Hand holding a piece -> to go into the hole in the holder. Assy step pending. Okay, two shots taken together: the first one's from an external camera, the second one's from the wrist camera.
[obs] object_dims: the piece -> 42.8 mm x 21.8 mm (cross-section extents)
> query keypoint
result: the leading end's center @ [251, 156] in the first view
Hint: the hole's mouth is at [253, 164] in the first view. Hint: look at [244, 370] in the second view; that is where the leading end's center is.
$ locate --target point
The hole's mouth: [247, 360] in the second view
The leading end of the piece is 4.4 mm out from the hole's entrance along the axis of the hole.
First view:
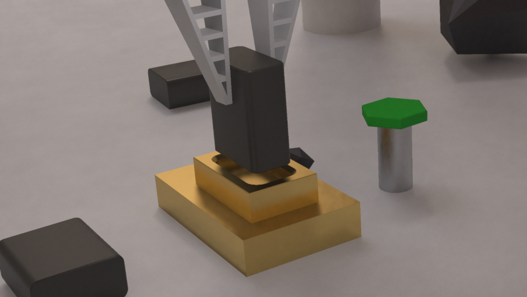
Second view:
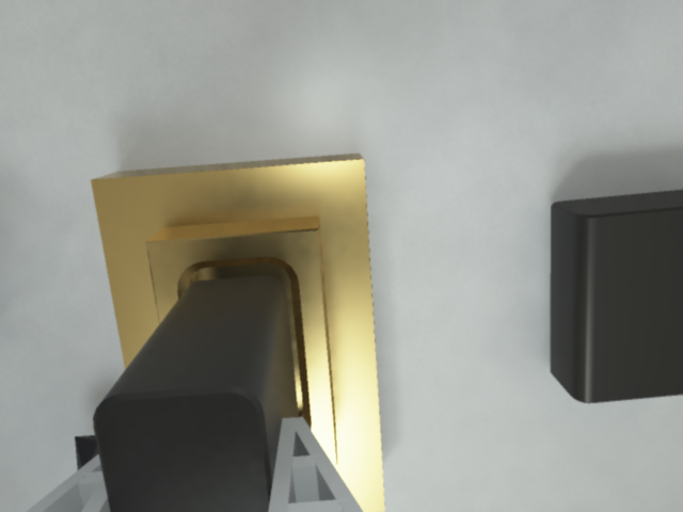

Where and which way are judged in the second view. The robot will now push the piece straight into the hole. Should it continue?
Yes. It's lined up and straight, so slide it straight in.
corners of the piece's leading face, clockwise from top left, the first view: [213, 149], [249, 139], [292, 163], [254, 174]
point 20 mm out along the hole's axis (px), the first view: [249, 126]
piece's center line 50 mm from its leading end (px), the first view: [243, 58]
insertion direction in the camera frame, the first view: [0.07, 0.93, 0.37]
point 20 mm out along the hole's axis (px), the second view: [233, 404]
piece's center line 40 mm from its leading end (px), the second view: [210, 487]
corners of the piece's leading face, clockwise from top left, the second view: [184, 283], [282, 276], [299, 449], [210, 456]
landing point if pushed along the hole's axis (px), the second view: [247, 361]
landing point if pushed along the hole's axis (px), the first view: [252, 164]
